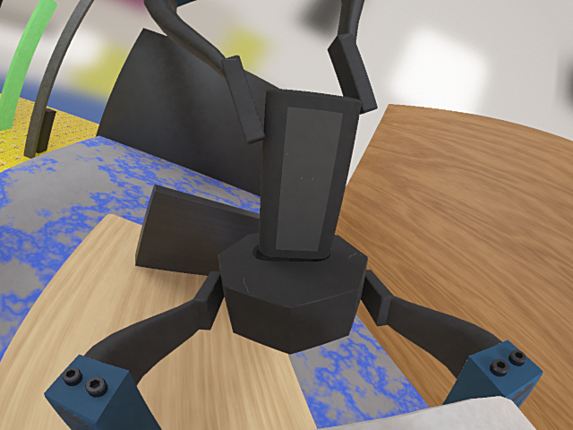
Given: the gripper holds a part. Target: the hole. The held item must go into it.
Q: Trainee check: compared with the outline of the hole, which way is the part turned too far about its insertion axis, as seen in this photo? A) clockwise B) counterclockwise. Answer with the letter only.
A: B
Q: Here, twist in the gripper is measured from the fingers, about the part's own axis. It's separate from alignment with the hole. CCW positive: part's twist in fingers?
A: -10°
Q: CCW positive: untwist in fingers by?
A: +10°
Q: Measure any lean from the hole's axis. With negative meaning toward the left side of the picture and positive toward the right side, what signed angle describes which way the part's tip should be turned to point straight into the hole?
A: +6°
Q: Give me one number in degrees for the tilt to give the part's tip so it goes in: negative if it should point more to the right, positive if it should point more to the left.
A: -6°
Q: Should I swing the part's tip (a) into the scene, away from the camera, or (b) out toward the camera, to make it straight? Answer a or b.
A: b
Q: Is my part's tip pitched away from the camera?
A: Yes.
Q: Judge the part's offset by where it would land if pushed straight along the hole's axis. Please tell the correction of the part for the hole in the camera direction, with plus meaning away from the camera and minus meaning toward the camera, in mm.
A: +2.4 mm
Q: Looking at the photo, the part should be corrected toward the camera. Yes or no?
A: No
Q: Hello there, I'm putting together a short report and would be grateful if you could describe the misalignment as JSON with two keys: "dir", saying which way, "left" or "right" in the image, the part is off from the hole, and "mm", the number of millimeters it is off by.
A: {"dir": "right", "mm": 1.4}
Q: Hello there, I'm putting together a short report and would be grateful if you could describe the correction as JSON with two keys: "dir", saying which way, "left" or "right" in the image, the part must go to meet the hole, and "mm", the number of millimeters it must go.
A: {"dir": "left", "mm": 1.4}
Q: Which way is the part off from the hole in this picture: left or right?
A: right
